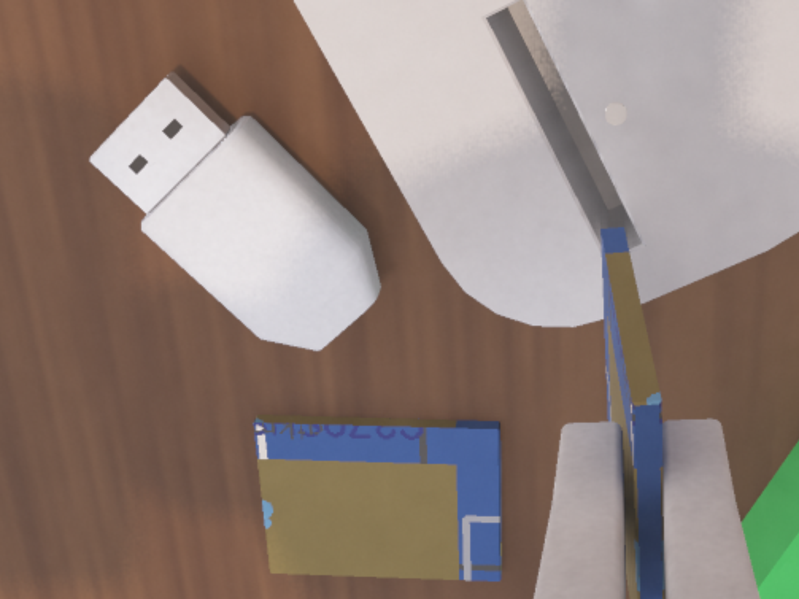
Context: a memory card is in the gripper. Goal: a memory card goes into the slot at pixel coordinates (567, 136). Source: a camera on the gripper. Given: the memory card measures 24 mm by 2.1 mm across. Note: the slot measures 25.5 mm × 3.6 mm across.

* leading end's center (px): (616, 347)
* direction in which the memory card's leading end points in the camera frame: [0.00, -0.53, 0.85]
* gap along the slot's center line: 7.9 mm
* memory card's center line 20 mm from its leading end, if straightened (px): (616, 458)
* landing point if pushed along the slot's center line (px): (616, 310)

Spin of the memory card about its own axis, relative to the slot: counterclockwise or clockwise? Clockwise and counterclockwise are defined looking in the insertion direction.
clockwise

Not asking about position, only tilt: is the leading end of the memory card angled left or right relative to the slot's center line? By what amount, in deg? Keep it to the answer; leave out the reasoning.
left, 5°

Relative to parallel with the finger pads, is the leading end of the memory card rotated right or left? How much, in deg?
left, 5°

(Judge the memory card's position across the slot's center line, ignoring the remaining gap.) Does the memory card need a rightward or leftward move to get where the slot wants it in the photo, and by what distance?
Leftward, 5.3 mm

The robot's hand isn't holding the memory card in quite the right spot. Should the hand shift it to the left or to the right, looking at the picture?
It should shift it to the left.

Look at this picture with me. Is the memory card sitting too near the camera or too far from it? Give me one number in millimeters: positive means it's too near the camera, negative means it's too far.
-17.5 mm
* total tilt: 5°
